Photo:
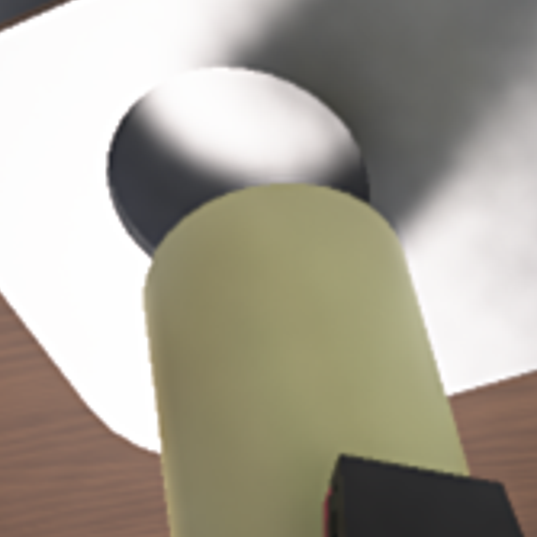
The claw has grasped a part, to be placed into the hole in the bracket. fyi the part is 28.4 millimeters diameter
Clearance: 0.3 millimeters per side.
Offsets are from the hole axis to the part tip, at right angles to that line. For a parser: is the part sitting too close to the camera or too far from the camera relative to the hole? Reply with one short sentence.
It is too far from the camera.
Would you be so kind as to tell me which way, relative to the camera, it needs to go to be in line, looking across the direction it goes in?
Toward the camera
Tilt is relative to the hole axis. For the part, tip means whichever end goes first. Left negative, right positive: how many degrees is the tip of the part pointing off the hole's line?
-14°
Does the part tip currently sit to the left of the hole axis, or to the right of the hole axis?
right
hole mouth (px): (237, 191)
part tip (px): (276, 296)
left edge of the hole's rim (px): (105, 161)
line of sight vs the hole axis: 36°
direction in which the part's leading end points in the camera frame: [-0.17, -0.80, 0.58]
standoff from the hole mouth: 12.3 mm
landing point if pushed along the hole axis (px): (288, 225)
